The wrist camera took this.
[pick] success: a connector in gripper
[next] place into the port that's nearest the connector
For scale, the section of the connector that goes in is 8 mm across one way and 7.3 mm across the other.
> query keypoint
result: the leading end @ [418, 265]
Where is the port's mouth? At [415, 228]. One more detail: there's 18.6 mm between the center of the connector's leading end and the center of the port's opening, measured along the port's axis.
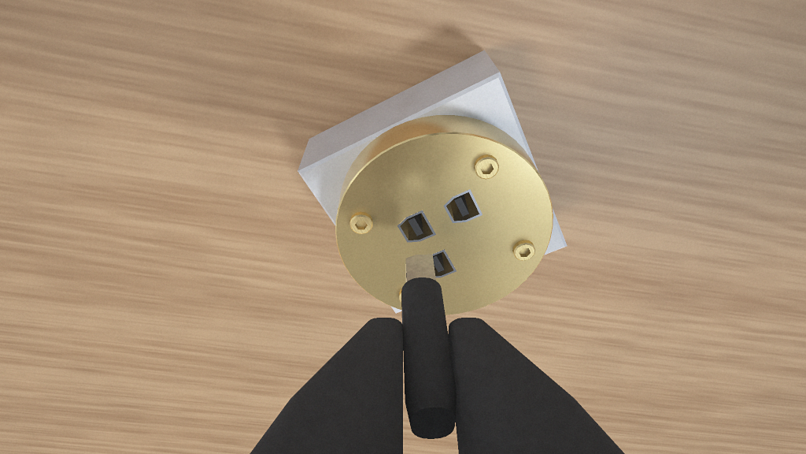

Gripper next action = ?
Roll the connector 27° counterclockwise, as seen from its tail end. Then guide it straight in.
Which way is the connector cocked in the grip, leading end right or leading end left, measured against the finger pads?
left
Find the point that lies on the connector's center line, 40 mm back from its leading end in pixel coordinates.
[429, 382]
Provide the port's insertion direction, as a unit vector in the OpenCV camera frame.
[-0.02, -0.54, 0.84]
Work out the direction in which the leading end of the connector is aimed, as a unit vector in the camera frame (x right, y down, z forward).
[-0.03, -0.53, 0.85]
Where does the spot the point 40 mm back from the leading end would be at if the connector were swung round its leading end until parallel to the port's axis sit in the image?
[428, 383]
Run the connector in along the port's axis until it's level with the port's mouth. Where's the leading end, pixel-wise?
[415, 229]
